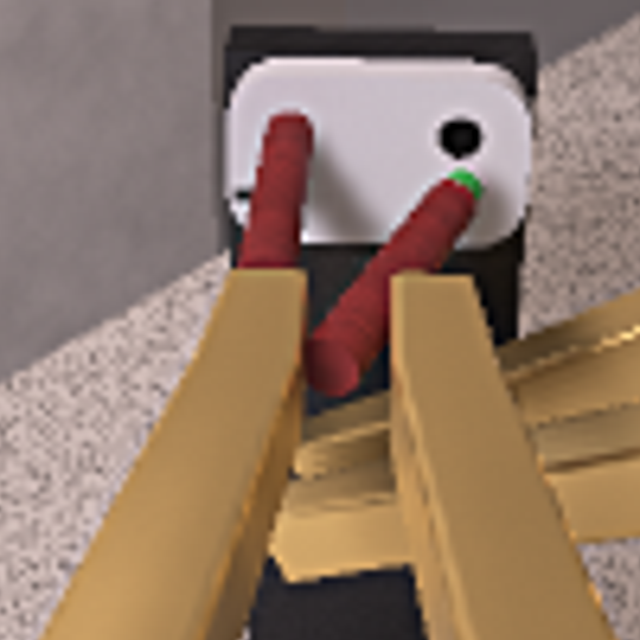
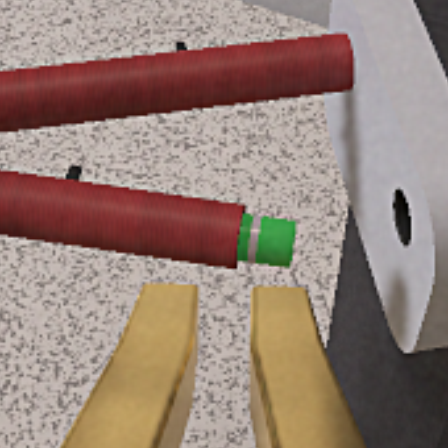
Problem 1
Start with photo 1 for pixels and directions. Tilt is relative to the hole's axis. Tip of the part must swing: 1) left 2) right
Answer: 1
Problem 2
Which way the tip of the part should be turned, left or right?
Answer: It should be turned to the left.
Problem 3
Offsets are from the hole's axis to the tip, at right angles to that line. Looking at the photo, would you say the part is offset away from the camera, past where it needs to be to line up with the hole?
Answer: Yes
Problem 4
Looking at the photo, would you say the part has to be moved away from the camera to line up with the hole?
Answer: No
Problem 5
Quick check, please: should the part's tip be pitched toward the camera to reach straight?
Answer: Yes
